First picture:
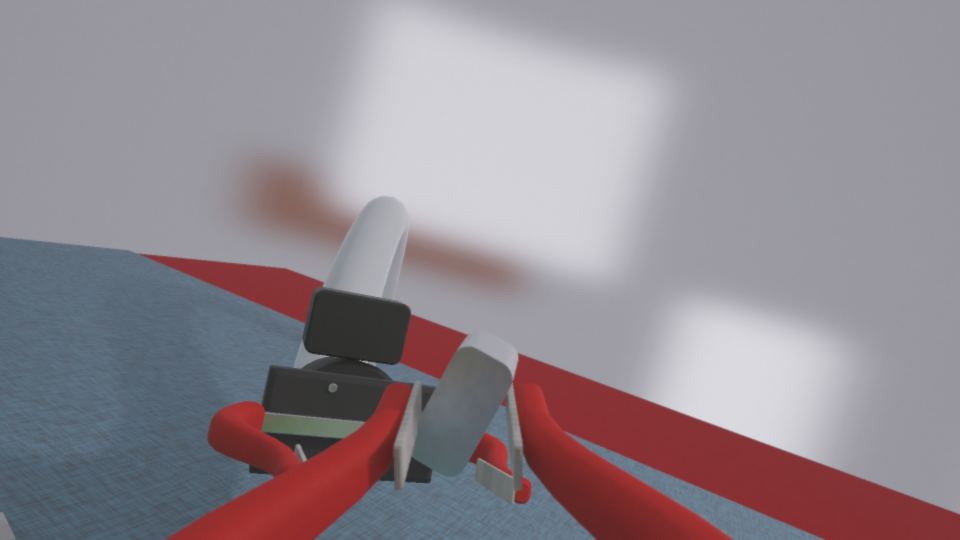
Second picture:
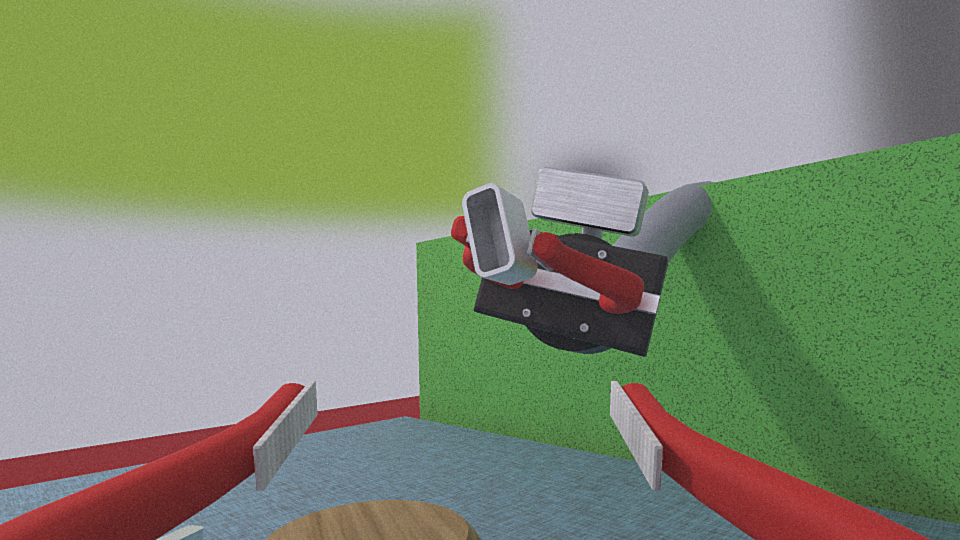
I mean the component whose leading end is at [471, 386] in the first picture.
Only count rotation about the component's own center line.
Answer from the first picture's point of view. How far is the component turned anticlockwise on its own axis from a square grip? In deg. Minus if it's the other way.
-28
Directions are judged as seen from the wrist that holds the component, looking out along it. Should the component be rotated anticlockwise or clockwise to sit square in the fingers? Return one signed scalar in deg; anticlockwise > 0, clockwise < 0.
28
